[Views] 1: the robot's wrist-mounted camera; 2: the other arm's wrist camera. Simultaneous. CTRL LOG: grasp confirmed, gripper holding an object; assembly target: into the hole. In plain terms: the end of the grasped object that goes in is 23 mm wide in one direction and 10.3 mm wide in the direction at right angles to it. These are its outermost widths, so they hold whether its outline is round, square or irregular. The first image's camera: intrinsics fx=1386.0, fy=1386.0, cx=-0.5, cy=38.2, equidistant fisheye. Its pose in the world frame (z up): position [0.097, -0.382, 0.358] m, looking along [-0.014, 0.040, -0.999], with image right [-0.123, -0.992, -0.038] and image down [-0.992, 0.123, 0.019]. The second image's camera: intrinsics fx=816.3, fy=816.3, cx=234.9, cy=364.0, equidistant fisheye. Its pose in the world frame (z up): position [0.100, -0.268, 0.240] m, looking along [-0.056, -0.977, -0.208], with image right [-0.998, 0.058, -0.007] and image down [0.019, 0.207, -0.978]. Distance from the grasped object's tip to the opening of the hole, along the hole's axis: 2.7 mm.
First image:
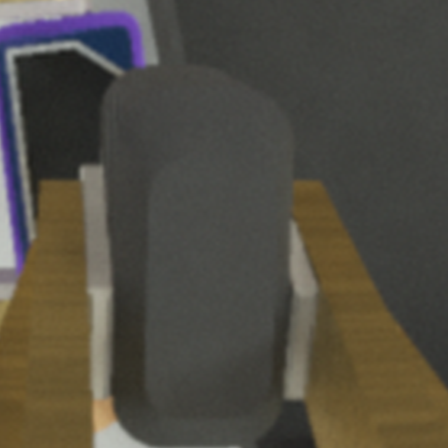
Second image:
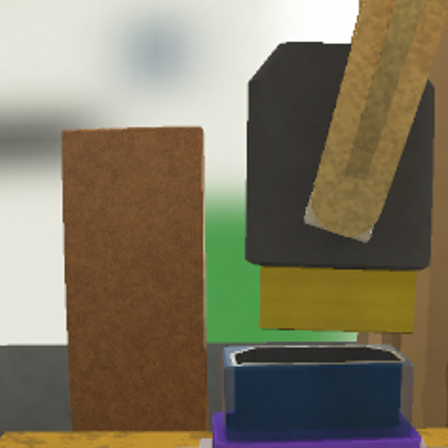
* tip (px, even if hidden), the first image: (162, 197)
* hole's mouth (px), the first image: (77, 161)
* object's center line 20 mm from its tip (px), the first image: (181, 233)
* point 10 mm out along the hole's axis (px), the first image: (77, 172)
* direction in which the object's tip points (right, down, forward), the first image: [0.03, -0.04, 1.00]
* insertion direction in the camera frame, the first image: [0.06, -0.02, 1.00]
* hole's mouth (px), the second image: (314, 354)
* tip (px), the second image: (335, 326)
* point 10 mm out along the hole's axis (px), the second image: (315, 286)
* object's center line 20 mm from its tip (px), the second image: (339, 196)
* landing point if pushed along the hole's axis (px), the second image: (334, 343)
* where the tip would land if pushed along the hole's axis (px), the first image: (160, 193)
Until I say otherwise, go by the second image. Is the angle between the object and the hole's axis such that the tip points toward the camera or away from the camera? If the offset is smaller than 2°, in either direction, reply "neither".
neither
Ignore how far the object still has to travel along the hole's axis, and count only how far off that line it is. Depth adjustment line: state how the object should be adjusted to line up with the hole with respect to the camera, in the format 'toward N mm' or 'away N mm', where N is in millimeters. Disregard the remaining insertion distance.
toward 9 mm
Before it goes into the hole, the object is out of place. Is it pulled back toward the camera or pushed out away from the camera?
Pushed out
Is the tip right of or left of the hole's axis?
right
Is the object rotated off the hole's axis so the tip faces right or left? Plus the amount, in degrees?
1° left
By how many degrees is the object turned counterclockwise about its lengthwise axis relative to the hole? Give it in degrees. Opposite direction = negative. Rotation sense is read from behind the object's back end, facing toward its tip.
-7
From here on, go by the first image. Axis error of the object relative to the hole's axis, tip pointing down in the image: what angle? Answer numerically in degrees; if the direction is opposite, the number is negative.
-1
